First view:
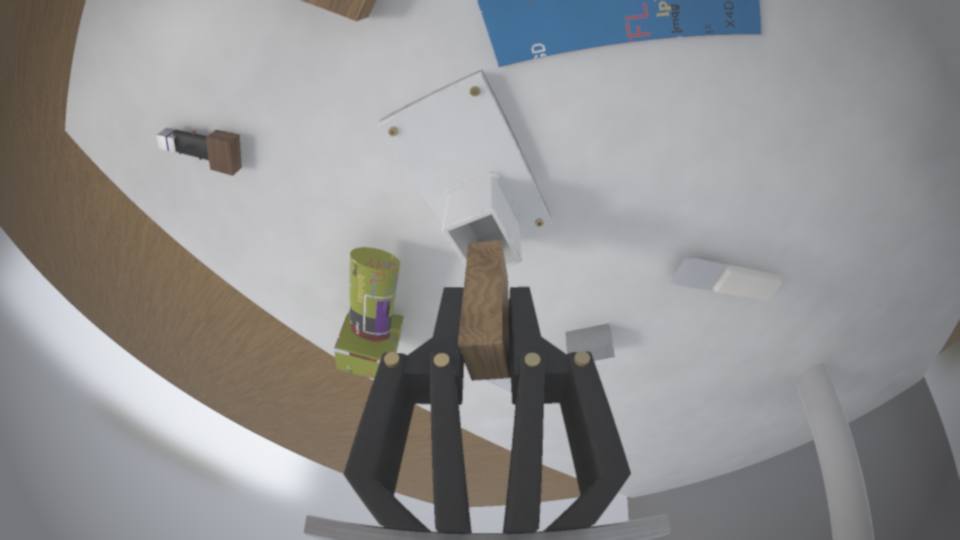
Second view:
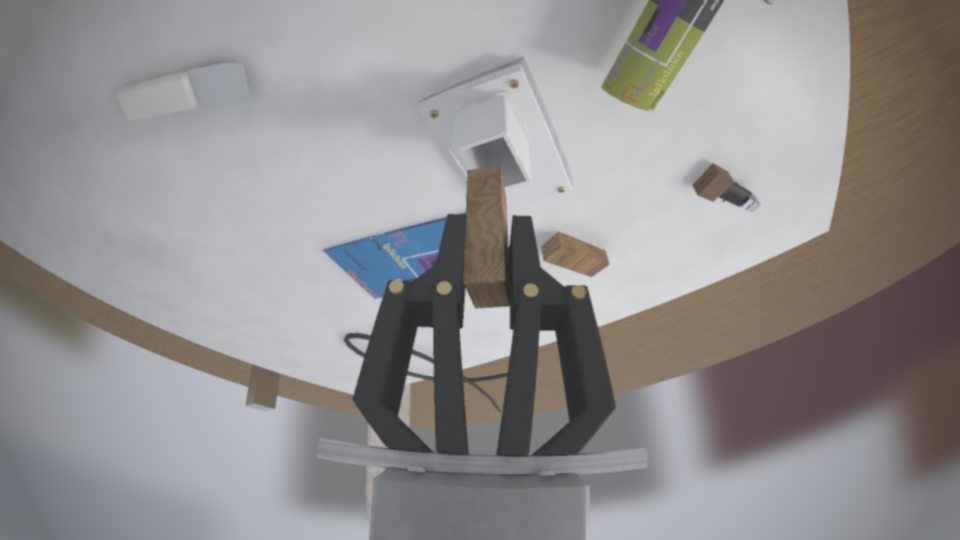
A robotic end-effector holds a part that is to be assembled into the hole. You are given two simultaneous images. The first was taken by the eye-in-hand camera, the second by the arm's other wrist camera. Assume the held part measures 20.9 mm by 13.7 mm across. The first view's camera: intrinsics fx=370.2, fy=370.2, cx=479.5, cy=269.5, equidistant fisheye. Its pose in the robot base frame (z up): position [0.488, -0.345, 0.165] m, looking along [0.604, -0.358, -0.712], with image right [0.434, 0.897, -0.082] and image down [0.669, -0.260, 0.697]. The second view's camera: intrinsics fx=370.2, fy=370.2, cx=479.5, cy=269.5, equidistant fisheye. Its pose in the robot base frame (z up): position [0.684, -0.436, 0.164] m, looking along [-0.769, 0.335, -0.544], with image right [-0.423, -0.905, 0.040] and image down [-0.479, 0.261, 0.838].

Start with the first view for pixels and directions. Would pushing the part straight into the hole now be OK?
No. Twist the part 15° counterclockwise, as seen from its tail end. Then guide it straight in.

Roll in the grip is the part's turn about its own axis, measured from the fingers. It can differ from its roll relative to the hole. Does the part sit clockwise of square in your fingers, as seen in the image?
No

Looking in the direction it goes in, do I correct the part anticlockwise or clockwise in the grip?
clockwise
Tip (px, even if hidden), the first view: [488, 260]
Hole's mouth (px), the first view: [483, 246]
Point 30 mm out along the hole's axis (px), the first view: [482, 294]
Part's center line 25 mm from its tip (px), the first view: [487, 303]
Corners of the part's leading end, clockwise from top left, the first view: [469, 243], [500, 240], [506, 276], [478, 279]
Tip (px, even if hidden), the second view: [487, 184]
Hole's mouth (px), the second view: [493, 166]
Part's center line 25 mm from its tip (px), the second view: [488, 231]
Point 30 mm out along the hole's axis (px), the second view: [493, 218]
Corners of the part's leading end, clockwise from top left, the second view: [468, 169], [499, 166], [505, 197], [477, 200]
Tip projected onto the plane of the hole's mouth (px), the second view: [487, 167]
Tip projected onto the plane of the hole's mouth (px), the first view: [488, 245]

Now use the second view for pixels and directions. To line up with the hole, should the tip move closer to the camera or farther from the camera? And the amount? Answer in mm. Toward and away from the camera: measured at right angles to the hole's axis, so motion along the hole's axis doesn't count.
0.5 mm closer

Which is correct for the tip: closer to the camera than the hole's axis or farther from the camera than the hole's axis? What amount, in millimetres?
0.5 mm farther
